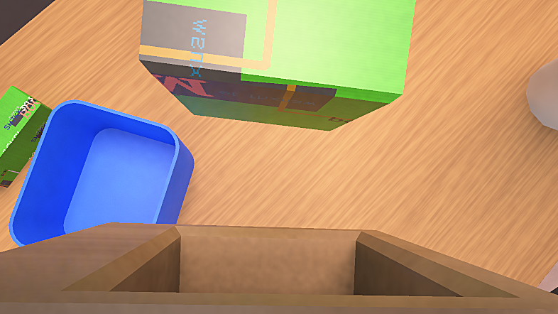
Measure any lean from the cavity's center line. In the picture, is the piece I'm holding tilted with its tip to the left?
Yes
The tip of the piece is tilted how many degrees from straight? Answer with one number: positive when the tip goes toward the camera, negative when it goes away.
-3°
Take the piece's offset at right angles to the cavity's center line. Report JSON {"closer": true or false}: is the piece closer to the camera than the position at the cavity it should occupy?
{"closer": false}
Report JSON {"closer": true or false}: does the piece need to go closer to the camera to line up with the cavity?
{"closer": true}
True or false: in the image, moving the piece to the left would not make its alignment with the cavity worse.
False
